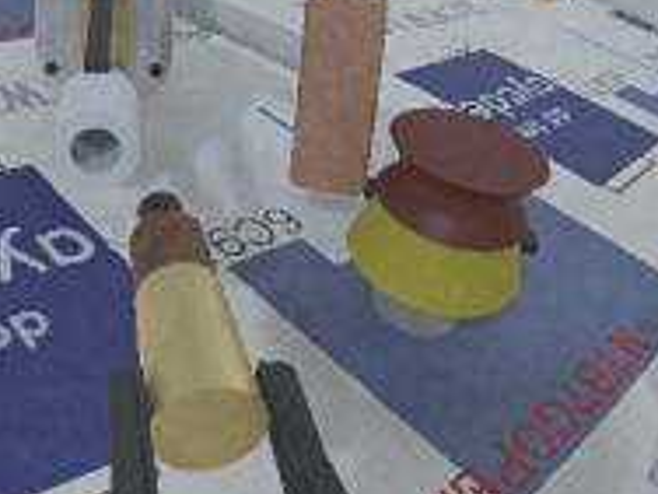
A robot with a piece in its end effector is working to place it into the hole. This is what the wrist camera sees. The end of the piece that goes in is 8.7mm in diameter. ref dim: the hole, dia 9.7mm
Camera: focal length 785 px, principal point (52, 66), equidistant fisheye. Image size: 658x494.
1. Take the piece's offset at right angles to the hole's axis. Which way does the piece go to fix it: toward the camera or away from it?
Toward the camera, 11.5 mm.

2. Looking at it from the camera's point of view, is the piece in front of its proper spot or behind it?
behind

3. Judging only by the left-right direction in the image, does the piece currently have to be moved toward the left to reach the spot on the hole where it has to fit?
Yes

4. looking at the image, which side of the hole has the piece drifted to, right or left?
right

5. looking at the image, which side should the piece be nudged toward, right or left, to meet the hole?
left

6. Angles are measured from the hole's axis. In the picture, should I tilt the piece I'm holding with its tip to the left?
No

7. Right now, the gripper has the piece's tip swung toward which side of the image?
Left
